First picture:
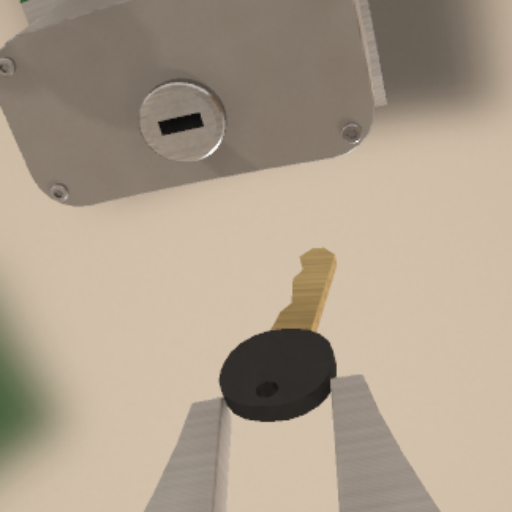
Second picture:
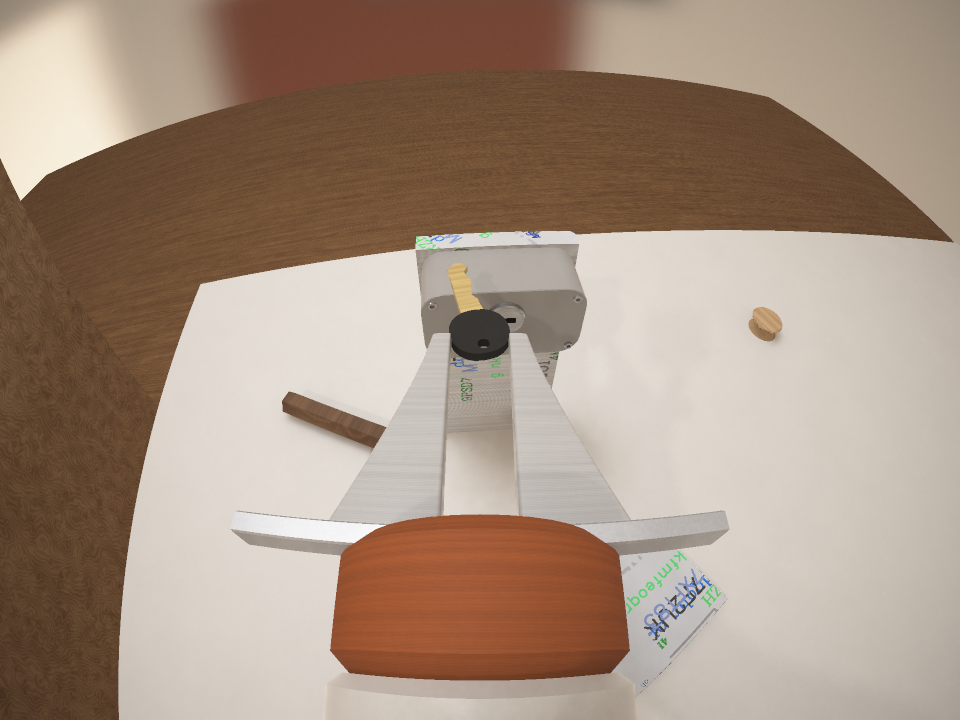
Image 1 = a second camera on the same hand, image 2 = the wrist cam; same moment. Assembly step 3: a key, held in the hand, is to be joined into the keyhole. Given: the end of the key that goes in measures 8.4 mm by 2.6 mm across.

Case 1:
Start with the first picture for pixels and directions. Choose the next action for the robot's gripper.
Swing the key's back end 8 degrees right and 4 degrees to the near side, pivoting on its tip. Move the key 34 mm left and 21 mm to the near side. Then guide it straight in.
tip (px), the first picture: (319, 253)
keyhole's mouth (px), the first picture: (180, 124)
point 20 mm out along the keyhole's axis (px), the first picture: (158, 167)
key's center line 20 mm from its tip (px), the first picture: (299, 310)
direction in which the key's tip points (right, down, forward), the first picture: [0.23, -0.70, 0.67]
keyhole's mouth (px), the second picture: (506, 320)
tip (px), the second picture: (456, 265)
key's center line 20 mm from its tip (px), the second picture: (467, 298)
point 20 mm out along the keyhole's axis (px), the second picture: (511, 354)
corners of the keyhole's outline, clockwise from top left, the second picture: (496, 318), (516, 317), (515, 322), (496, 323)
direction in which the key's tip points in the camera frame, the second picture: [-0.23, -0.75, 0.62]
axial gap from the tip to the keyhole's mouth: 2 mm
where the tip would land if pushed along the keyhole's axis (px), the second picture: (456, 262)
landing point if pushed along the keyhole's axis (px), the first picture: (319, 248)
